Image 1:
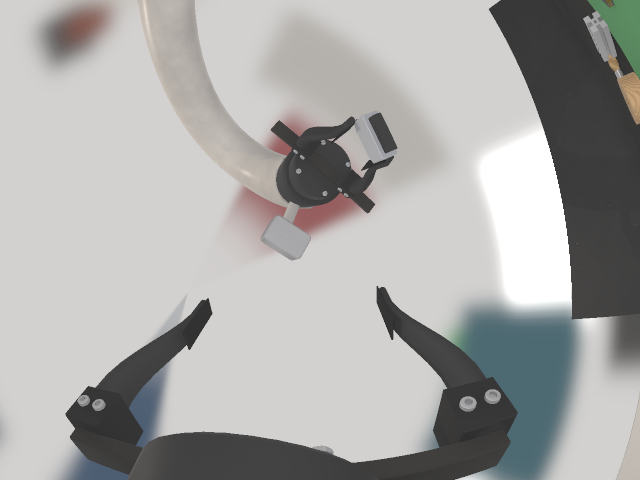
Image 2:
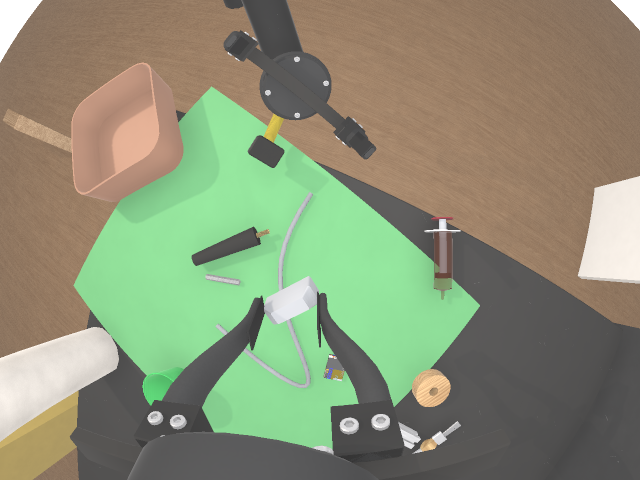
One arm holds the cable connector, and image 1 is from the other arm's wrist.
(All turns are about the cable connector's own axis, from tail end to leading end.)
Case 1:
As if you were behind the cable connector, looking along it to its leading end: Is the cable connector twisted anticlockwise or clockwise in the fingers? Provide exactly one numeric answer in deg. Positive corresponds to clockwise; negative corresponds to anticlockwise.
-24.5
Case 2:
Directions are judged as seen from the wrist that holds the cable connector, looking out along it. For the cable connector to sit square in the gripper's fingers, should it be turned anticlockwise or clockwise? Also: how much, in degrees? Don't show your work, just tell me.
24.5° clockwise
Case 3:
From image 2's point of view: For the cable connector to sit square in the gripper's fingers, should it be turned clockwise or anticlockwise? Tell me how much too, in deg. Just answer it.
24.5° clockwise
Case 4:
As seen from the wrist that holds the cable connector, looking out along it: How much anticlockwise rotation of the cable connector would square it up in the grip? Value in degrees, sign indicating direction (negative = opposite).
-24.5
